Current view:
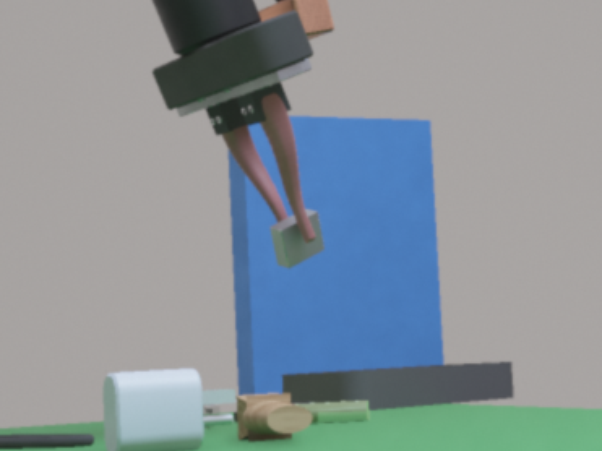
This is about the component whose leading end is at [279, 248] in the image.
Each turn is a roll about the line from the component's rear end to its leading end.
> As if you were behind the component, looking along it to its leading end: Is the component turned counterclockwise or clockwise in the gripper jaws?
counterclockwise

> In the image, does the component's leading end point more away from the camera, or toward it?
toward

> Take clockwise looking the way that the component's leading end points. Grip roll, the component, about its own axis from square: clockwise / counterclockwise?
counterclockwise

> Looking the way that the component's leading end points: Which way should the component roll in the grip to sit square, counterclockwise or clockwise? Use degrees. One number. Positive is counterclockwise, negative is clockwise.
-18.5

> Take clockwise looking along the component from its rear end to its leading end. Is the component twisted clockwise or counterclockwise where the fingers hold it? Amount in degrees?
counterclockwise, 18.5°
